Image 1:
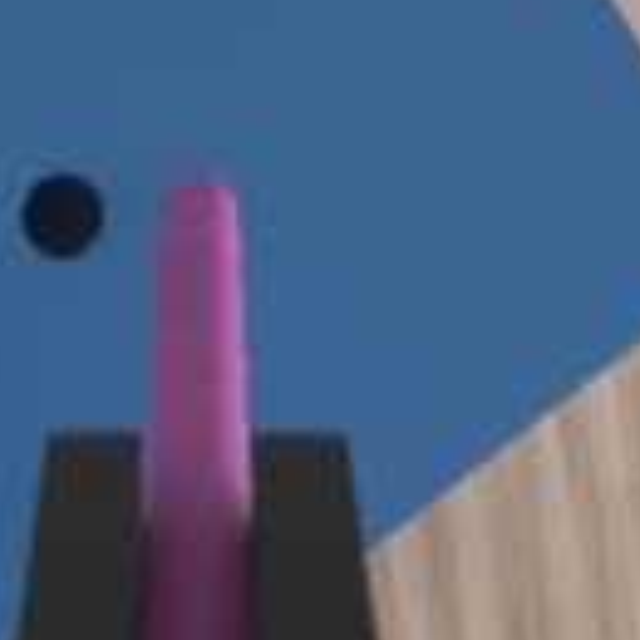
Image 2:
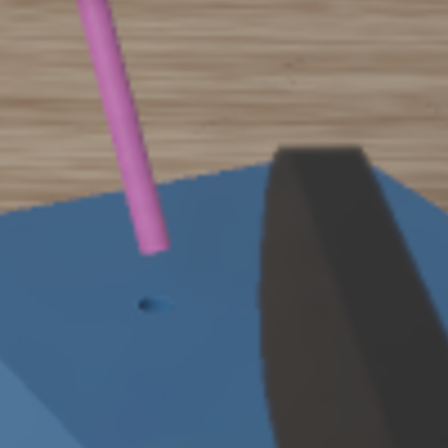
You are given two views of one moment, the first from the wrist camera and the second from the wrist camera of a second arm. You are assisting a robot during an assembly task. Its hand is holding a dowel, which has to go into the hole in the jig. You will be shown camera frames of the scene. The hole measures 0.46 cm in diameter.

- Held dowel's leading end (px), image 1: (196,214)
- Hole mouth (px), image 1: (62,215)
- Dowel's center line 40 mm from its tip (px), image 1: (196,578)
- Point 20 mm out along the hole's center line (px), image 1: (136,230)
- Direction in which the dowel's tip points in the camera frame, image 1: [0.00, -0.49, 0.87]
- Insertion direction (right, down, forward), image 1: [-0.22, -0.19, 0.96]
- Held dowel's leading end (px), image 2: (155,248)
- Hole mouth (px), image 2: (154,304)
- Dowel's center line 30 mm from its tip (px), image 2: (100,29)
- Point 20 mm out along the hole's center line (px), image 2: (160,170)
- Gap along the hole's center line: 11 mm
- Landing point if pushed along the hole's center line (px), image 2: (153,321)
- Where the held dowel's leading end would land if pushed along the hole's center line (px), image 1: (152,207)
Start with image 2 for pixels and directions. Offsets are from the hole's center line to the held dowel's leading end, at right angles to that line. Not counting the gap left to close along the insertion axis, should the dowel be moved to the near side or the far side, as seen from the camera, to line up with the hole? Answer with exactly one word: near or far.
far
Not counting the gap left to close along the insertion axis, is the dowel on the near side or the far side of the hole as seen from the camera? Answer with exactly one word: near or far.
near
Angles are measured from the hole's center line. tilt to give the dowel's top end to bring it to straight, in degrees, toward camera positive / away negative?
+15°
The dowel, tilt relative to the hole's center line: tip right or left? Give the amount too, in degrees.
Right, 16°
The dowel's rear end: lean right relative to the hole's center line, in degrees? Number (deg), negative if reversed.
-16
